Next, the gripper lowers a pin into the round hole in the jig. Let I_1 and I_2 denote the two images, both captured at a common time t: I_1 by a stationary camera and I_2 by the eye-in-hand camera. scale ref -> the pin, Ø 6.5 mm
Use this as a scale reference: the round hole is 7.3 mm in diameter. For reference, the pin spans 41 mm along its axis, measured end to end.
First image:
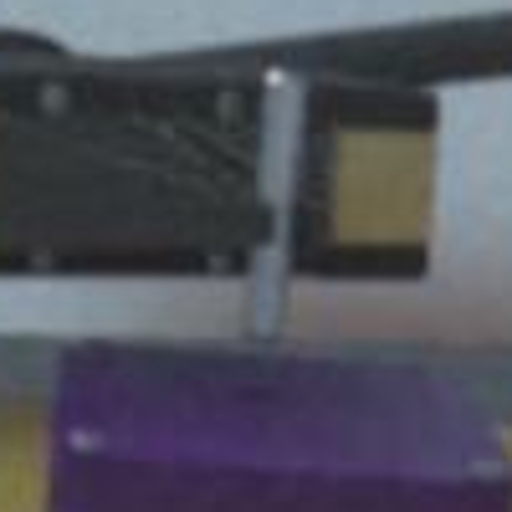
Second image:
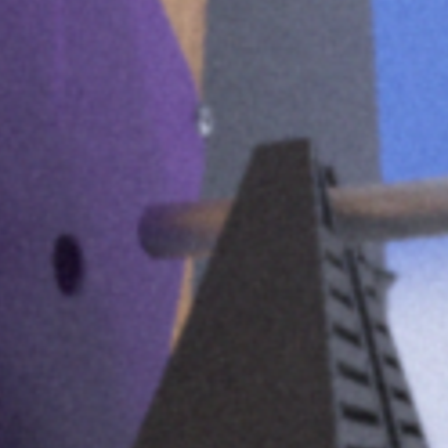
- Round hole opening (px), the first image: [252, 393]
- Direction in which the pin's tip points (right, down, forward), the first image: [-0.10, 0.98, -0.16]
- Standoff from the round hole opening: 9.0 mm
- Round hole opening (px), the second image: [69, 265]
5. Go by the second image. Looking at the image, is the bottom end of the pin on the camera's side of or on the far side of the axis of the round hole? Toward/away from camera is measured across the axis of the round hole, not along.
Far side
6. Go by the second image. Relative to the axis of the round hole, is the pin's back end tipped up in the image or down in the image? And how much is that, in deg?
1 deg down
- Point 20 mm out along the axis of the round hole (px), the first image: [262, 265]
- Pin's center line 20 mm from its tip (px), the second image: [316, 219]
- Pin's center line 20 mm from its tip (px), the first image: [274, 210]
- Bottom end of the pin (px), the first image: [262, 339]
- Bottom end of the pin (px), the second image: [146, 232]
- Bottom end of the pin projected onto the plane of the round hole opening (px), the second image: [74, 237]
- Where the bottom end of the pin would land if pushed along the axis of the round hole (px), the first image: [258, 398]
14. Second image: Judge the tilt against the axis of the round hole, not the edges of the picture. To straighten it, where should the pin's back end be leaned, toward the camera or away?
It should be leaned away from the camera.
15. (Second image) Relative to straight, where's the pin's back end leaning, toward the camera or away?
It's leaning toward the camera.
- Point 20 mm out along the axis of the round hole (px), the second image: [236, 253]
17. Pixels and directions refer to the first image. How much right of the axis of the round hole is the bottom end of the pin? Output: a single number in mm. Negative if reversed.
0.9
